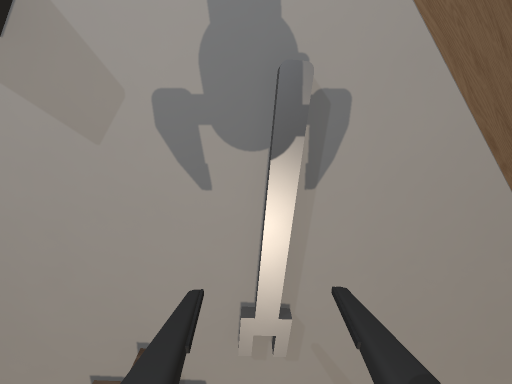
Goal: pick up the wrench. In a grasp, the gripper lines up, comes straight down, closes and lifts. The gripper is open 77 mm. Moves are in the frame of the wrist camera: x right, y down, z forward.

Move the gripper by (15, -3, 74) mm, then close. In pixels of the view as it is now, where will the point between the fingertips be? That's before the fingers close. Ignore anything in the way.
(280, 252)

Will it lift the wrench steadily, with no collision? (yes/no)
yes

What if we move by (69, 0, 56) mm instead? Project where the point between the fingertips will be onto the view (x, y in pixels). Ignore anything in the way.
(345, 261)

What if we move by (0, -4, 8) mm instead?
(267, 279)

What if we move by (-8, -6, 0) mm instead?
(255, 280)
